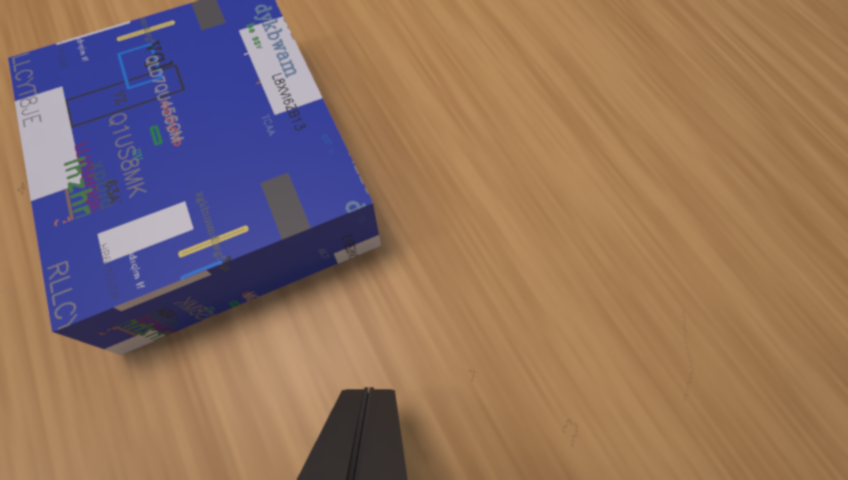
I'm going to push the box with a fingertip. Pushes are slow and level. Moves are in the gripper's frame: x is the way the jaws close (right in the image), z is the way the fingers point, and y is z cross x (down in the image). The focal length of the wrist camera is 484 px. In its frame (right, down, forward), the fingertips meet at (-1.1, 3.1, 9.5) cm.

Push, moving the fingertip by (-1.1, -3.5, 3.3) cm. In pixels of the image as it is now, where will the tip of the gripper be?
(331, 187)

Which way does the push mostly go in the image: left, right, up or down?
up

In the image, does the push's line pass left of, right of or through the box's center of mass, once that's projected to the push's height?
Right of it

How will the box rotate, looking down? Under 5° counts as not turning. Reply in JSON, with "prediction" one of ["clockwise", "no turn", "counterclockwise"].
{"prediction": "counterclockwise"}

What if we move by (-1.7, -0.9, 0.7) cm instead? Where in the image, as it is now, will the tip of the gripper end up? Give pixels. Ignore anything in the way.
(287, 338)
